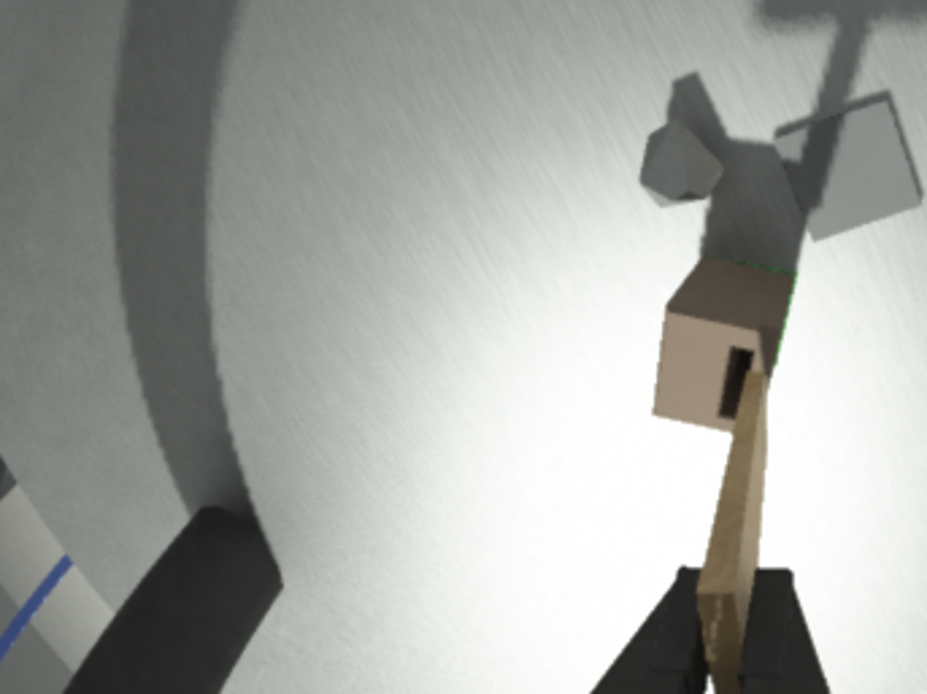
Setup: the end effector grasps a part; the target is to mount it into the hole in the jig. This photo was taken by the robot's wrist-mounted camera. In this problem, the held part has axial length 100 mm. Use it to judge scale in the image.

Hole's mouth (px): (735, 384)
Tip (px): (758, 408)
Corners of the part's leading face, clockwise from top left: (747, 371), (765, 370), (769, 444), (751, 444)
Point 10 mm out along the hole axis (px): (730, 400)
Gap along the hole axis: 11.9 mm
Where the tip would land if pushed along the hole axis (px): (763, 388)

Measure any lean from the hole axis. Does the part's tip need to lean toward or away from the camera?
It needs to lean toward the camera.

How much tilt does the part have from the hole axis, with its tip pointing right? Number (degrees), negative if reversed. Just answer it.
-1.2

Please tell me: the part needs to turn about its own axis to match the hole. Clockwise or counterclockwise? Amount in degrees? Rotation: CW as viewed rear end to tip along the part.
14.4° clockwise

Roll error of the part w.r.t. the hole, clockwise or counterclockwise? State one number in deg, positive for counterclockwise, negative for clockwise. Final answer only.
14.4
